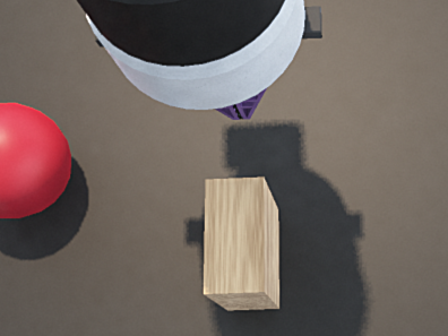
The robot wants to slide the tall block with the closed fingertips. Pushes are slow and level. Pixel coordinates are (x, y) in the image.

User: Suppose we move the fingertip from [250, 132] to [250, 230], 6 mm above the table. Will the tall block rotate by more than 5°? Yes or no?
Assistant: No
